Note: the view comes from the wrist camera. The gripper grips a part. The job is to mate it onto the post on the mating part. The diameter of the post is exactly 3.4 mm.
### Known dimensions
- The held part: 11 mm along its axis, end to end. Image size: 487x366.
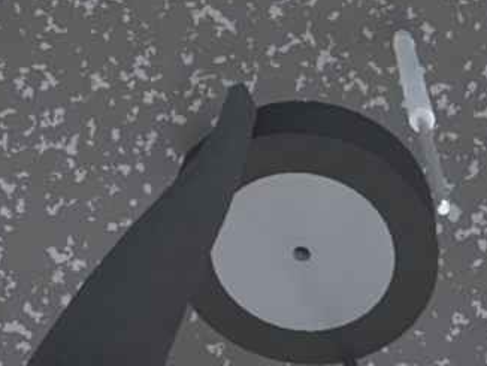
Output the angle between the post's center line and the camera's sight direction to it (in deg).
35°

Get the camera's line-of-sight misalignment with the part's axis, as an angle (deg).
43°

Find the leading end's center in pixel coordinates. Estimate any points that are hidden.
(307, 210)

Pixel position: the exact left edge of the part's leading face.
(185, 212)

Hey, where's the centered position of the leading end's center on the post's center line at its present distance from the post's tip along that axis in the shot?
(447, 226)

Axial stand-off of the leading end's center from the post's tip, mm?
5 mm

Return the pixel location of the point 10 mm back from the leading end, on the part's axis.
(302, 250)

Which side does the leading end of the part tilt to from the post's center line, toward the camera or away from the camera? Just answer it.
Toward

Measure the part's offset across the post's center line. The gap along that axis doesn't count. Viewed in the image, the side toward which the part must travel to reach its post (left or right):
Right

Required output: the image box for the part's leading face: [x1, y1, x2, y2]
[184, 98, 433, 314]

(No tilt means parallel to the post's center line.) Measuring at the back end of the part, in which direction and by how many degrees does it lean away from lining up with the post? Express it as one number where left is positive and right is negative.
+4°

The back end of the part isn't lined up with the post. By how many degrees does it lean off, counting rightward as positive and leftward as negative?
-4°

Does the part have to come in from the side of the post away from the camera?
No

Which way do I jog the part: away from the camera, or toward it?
away

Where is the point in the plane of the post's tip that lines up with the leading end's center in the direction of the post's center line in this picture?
(308, 194)

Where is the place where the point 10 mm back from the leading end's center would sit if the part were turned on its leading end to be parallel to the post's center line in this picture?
(304, 244)

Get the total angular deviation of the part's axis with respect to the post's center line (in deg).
9°
